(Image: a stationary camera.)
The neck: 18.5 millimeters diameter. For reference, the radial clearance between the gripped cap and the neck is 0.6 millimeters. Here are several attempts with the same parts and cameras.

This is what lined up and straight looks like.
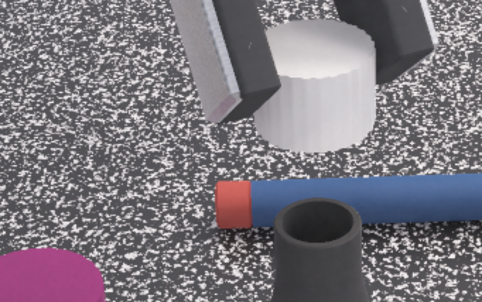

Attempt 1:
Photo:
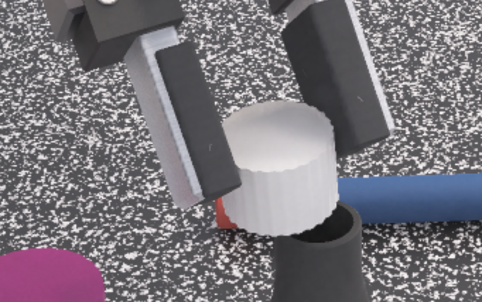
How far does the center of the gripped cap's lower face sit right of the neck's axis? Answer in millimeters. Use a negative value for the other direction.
-7.4
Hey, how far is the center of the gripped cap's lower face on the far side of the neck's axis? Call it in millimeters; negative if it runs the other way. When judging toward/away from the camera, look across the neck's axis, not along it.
-0.6
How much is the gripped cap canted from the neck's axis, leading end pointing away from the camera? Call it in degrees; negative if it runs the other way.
+5
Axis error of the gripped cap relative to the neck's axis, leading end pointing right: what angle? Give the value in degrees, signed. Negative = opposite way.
+3
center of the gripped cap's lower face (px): x=280, y=198
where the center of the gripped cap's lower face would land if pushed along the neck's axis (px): x=281, y=224

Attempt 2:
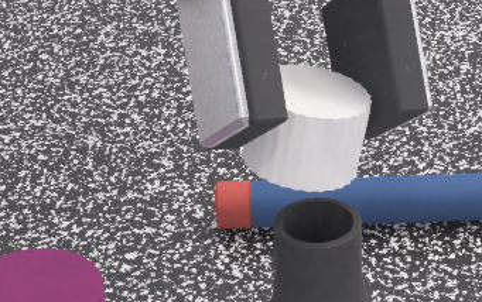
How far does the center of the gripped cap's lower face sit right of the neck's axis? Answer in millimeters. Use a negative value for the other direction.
-3.4
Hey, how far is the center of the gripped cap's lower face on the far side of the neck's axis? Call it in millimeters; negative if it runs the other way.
+2.8
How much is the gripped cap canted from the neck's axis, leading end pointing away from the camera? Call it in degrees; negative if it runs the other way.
-5
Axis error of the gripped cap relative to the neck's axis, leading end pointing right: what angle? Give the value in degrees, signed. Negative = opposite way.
-12
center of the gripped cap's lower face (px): x=299, y=162
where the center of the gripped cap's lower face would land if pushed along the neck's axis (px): x=301, y=214

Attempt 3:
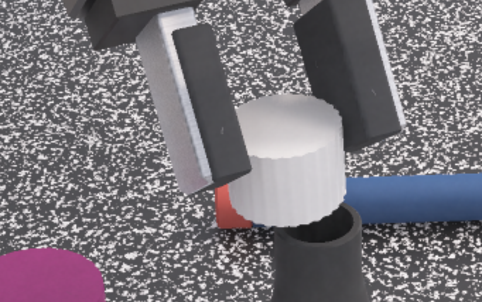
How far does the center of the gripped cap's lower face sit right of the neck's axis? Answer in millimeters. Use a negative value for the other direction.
-5.9
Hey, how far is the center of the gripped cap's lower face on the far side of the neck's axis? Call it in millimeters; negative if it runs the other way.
-1.9
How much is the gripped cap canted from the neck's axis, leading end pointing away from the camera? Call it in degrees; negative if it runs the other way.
+1
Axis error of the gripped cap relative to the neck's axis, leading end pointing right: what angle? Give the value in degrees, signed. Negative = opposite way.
+2
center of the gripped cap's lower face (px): x=287, y=192
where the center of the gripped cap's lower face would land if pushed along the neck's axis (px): x=289, y=227

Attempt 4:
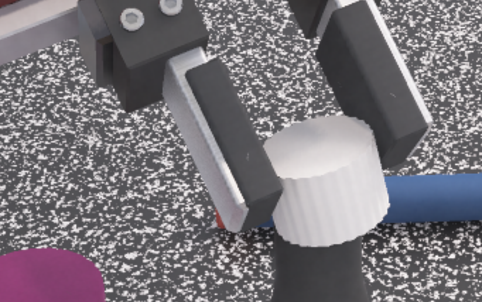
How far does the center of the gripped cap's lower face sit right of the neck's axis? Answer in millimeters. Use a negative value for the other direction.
+3.1
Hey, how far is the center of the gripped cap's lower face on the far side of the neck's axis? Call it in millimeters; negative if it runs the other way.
-3.5
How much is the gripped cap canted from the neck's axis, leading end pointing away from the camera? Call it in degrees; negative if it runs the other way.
-3
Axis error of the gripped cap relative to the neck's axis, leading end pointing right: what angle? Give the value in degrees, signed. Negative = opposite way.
+12
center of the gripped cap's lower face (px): x=332, y=213
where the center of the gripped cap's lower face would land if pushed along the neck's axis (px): x=332, y=231

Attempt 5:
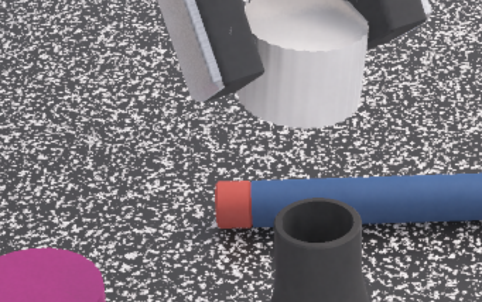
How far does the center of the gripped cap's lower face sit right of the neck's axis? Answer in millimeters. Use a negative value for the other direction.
-3.0
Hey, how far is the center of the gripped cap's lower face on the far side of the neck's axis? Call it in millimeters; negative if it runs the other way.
-3.7
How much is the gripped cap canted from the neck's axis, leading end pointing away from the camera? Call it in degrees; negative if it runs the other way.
+1
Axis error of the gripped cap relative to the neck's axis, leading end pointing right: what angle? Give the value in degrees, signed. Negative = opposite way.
-6
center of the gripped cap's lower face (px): x=298, y=95
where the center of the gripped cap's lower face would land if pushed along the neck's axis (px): x=303, y=232

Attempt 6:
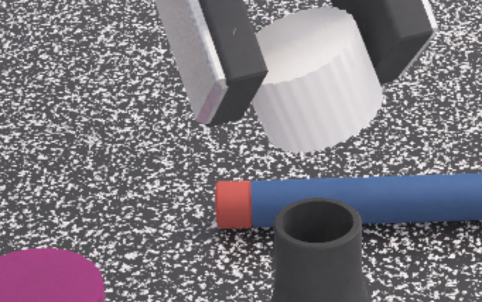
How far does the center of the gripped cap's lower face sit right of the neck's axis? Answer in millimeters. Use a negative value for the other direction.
+1.9
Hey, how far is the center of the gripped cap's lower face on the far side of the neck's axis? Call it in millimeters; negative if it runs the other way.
-5.4
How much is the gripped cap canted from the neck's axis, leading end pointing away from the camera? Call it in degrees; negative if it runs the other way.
+3
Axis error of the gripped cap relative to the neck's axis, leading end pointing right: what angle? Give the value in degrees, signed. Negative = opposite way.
+19
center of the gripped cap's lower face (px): x=324, y=113
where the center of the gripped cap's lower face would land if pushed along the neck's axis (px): x=327, y=236
